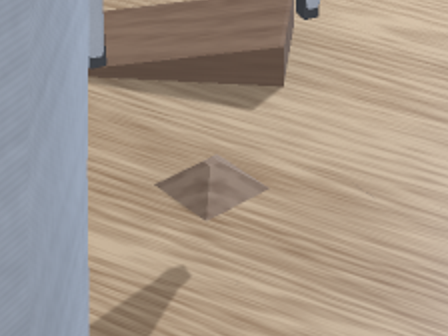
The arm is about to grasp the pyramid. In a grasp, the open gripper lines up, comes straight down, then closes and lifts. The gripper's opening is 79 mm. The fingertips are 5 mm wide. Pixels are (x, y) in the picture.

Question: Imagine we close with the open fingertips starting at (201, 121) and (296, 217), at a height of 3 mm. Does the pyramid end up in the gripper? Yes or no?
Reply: No
